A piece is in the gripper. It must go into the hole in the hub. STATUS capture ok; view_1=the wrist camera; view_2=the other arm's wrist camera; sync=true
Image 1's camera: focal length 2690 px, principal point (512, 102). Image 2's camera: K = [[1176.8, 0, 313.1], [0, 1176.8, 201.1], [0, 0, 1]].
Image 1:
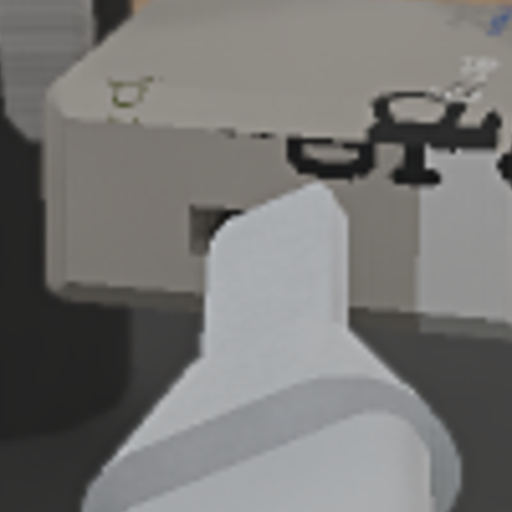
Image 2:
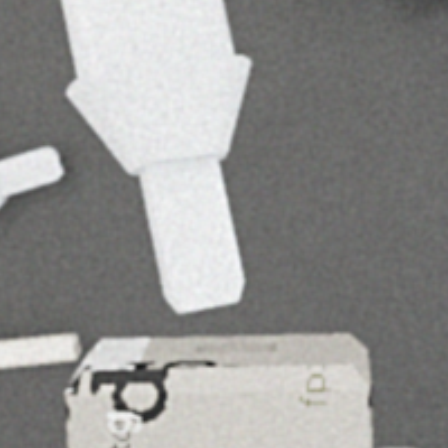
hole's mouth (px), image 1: (259, 236)
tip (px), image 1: (279, 211)
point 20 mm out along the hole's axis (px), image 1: (185, 338)
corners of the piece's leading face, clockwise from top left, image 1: (227, 220), (317, 181), (331, 202), (241, 241)
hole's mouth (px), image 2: (236, 347)
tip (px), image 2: (208, 306)
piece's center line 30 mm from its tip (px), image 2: (156, 58)
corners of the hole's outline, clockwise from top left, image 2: (197, 344), (277, 342), (276, 351), (193, 353)
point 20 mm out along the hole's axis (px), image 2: (229, 182)
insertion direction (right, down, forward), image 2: [0.03, 0.98, 0.18]
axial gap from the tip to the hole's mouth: 6.2 mm
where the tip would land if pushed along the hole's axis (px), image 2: (210, 358)
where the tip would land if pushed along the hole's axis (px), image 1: (299, 183)
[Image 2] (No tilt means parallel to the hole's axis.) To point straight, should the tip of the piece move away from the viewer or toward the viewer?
away
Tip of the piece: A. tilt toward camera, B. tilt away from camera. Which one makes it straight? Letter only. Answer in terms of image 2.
B
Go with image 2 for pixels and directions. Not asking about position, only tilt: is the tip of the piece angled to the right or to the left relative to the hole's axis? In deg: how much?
right, 9°
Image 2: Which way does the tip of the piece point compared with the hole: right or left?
Right
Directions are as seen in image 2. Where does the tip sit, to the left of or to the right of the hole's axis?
left
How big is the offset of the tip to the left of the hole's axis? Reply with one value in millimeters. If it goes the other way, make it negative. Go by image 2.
3.0
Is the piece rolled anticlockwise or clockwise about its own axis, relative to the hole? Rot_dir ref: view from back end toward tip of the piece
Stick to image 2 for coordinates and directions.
anticlockwise
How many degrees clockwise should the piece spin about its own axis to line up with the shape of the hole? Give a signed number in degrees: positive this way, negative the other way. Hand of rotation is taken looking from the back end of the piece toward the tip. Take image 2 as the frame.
27
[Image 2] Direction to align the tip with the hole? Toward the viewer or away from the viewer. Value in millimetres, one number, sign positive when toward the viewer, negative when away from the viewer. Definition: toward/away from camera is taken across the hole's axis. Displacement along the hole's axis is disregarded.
-3.6
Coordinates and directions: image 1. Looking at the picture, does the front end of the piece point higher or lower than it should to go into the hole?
higher
